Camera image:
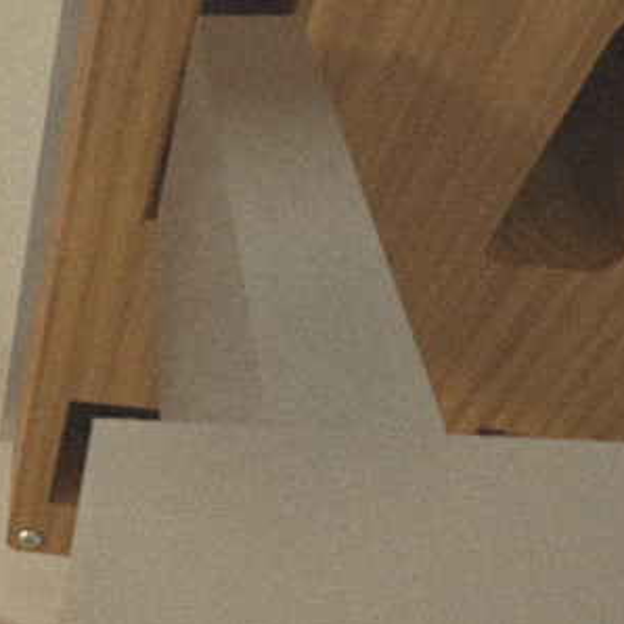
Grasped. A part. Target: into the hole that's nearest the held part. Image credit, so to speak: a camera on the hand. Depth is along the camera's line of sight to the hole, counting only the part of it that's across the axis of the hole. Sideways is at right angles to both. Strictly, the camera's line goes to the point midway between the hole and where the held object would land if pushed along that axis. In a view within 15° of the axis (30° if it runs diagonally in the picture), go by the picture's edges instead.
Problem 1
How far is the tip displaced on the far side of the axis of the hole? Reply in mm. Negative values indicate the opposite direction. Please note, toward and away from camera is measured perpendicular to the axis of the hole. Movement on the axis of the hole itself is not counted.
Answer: -1.7
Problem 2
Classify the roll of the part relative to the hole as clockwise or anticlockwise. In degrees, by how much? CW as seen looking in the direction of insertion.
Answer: anticlockwise, 4°
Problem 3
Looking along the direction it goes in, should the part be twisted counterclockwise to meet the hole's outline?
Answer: No.
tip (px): [216, 149]
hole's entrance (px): [225, 115]
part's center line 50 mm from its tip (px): [251, 353]
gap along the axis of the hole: 12.9 mm
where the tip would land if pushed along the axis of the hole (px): [210, 110]
